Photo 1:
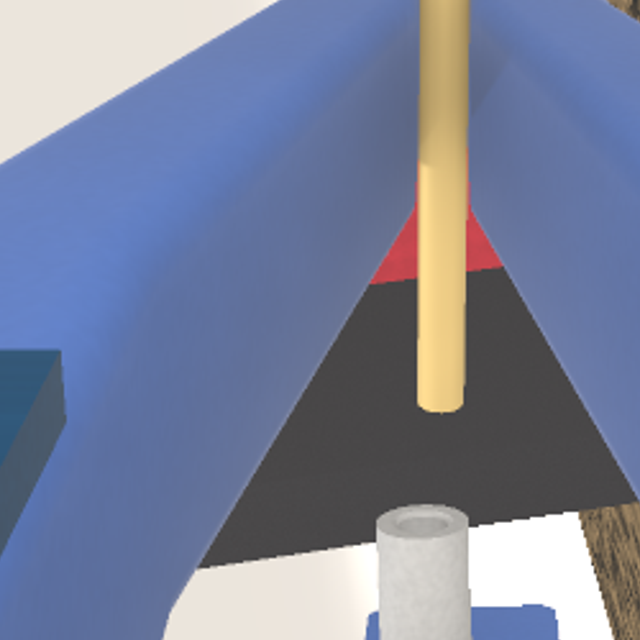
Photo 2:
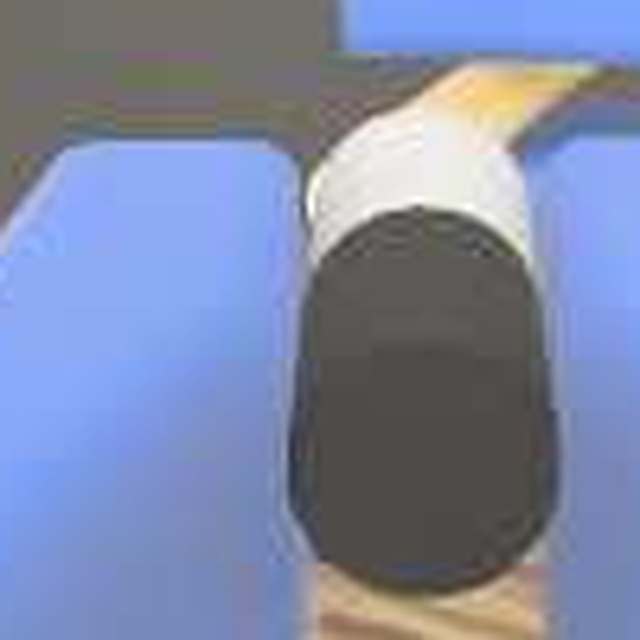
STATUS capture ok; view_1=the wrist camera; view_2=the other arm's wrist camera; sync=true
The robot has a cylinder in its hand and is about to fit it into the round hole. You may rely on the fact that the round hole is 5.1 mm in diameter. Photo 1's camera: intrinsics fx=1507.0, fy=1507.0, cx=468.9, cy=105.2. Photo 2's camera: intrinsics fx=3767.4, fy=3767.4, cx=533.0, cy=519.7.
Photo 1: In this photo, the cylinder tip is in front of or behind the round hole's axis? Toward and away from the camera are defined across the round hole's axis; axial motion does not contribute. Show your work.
Photo 1: tip at [440, 400], round hole at [422, 521]
Photo 2: tip at [356, 203], round hole at [420, 215]
Let g be the gap along the axis, d the offset away from photo 1's camera, and s the offset to the right in photo 1
s ≈ 2.2 mm
In photo 1 it looks 11.5 mm out along the axis: 0.93 g + 0.36 d = 11.5
In photo 2 it looks -2.9 mm across the axis (right is positive): -1.0 d - 0.03 s = -2.9
Solving: g = 11.3 mm, d = 2.8 mm
Answer: Behind

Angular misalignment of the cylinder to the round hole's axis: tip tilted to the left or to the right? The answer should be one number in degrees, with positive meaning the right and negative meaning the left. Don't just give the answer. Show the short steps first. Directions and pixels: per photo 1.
Tip at [440, 400]
30 mm back along its center line: [443, 116]
If it were straight, that would be at [432, 101]
The difference has a component of 10.2 px to the right
At about 10.47 px/mm, that's 10.2 / 10.47 = 1.0 mm
Its back end leans asin(1.0 / 30) = 2° that way, so its tip points to the left
Answer: -2

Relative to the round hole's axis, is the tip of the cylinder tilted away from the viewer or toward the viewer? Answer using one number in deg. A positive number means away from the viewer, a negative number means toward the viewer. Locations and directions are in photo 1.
13
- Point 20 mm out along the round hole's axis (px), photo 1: [416, 322]
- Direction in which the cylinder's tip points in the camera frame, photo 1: [-0.01, 0.95, 0.32]
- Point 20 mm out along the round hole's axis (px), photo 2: [419, 117]
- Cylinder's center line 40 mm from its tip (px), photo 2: [531, 67]
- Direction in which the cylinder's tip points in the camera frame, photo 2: [-0.20, 0.27, -0.94]
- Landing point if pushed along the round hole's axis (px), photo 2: [352, 264]
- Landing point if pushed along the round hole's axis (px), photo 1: [443, 510]
